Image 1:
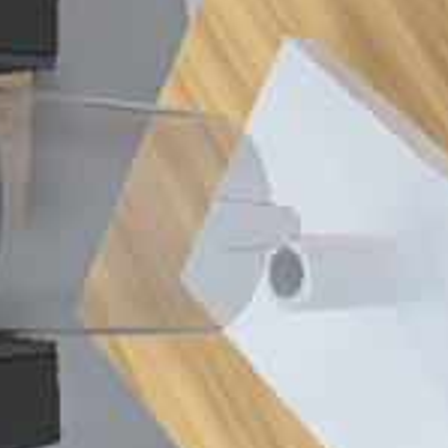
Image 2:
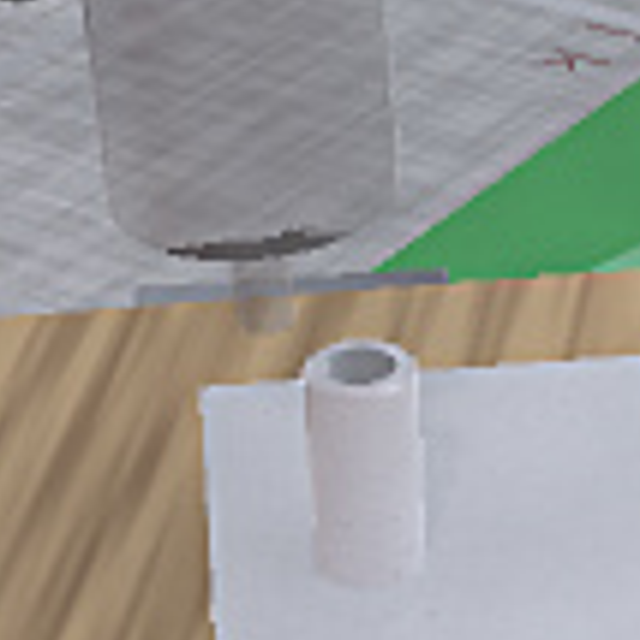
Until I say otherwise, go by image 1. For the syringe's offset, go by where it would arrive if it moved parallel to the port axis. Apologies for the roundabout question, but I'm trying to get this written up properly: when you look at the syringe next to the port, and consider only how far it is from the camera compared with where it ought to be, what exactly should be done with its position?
Move it farther from the camera

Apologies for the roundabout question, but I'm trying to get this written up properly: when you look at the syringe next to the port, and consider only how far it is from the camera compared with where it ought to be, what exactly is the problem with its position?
It's too close to the camera

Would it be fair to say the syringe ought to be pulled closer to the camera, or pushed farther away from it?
pushed

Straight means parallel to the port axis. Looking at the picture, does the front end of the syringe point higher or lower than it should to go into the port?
lower

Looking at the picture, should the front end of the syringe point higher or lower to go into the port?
higher

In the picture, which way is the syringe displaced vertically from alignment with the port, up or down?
Up

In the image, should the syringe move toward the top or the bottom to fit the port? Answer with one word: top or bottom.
bottom

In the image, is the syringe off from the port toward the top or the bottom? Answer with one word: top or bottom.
top
